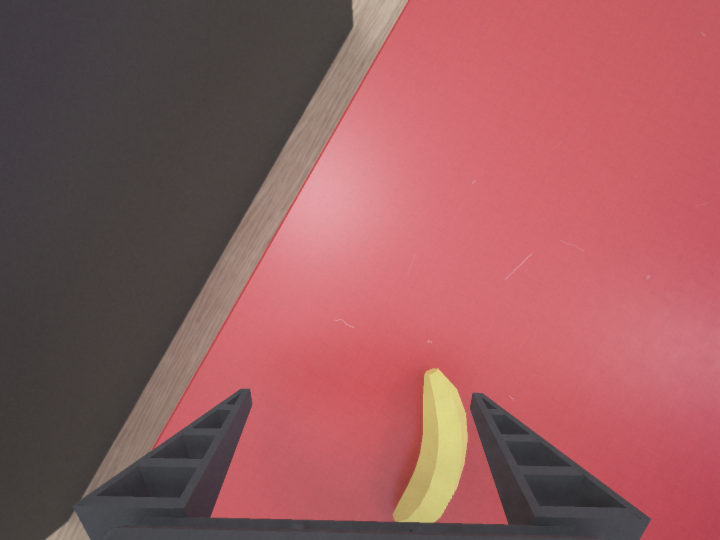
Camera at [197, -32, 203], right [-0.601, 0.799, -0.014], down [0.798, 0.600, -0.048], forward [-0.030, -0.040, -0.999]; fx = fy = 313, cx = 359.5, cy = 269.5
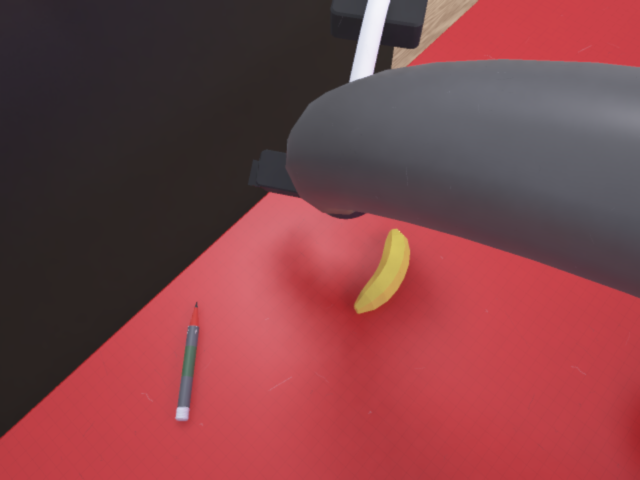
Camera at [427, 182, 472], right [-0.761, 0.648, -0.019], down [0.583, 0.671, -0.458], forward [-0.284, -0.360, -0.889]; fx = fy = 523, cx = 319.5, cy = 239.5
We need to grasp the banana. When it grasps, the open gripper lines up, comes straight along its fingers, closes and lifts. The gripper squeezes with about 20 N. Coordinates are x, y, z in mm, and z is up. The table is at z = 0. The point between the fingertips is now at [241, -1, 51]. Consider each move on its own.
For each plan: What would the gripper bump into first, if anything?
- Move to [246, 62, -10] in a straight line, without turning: The table
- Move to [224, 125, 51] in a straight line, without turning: Nothing
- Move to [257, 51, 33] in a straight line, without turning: Nothing
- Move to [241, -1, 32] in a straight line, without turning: Nothing
